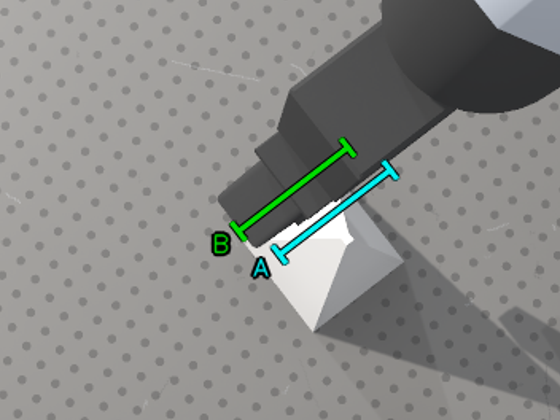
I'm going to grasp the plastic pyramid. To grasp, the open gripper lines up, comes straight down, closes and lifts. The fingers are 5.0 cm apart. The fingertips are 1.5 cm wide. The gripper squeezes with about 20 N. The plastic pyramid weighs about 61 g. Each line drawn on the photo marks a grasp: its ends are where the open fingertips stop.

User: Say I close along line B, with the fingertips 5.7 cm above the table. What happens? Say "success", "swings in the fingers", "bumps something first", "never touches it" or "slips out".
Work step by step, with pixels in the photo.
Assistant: Open fingertips: [238, 231] and [347, 147]
Way in: clear.
Between the pads: nothing. They close 0.9 cm to the side of it.
Answer: never touches it
